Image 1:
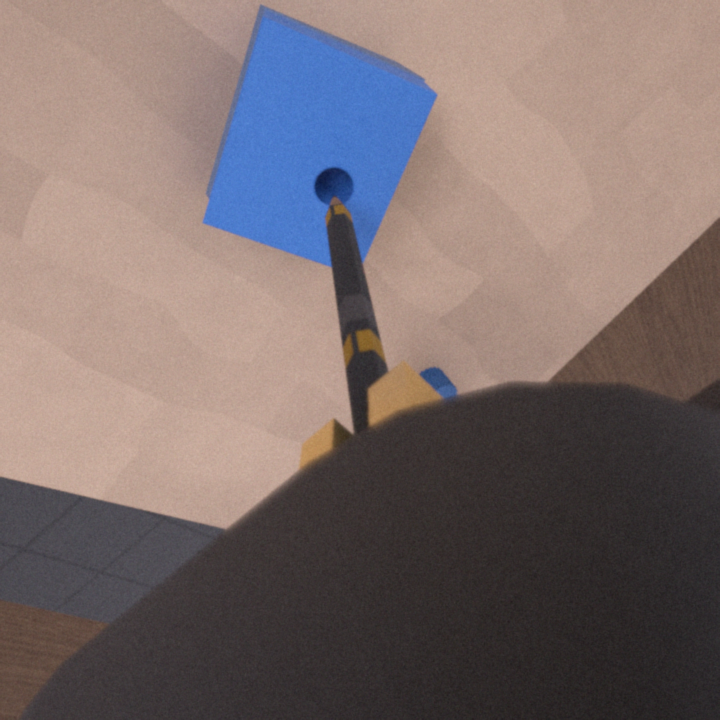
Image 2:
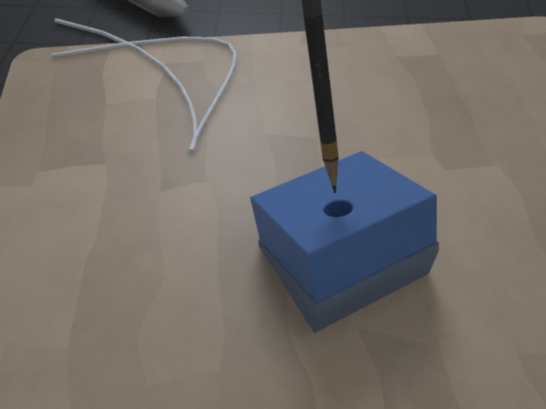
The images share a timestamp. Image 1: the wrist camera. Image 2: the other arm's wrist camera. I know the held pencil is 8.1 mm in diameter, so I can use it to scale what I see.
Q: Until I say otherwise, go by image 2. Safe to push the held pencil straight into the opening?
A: Yes. It's lined up and straight, so push it straight in.
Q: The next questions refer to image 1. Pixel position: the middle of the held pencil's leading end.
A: [334, 196]
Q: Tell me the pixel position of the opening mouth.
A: [334, 187]
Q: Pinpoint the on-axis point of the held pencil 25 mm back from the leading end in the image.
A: [339, 222]
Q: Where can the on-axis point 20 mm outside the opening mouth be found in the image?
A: [337, 206]
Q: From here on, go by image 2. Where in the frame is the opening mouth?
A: [338, 208]
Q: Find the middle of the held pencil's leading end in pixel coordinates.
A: [335, 193]
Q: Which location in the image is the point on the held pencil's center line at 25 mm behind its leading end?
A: [329, 144]
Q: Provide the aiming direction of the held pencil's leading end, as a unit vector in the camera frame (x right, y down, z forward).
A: [0.17, 0.83, 0.54]
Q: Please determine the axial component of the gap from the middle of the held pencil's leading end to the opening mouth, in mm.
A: 8
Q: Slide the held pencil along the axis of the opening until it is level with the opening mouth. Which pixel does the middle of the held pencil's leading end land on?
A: [336, 208]
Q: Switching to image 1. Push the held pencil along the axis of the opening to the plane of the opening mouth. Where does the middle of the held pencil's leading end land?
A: [332, 188]
